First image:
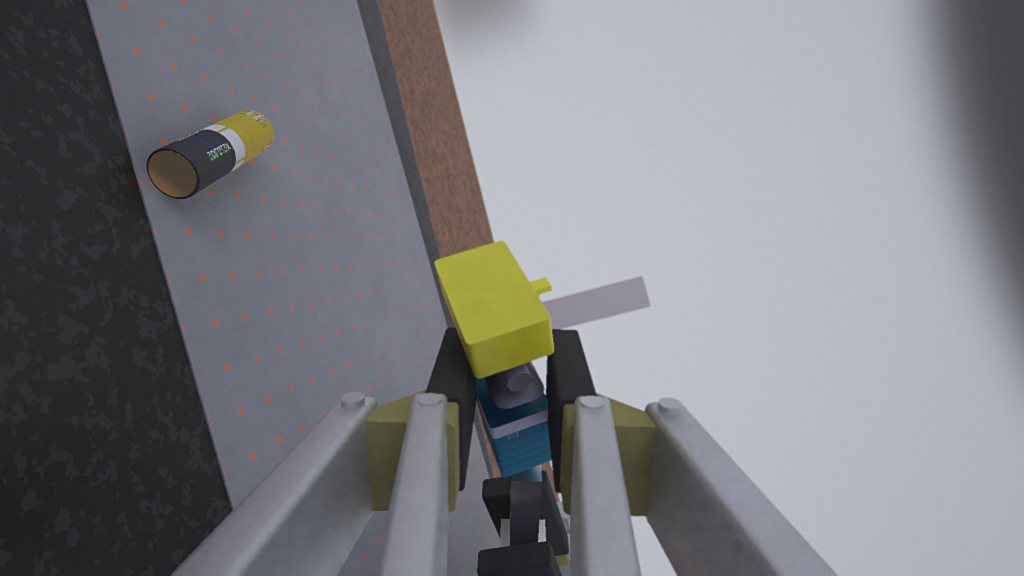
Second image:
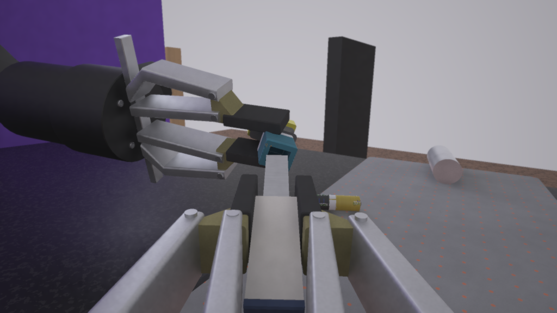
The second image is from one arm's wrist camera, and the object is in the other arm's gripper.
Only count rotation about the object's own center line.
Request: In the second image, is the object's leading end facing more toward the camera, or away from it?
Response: toward
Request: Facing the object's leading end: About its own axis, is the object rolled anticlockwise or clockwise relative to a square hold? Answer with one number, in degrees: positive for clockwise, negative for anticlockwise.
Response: 19
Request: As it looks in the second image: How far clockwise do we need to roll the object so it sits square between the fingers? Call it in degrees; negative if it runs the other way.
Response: -19
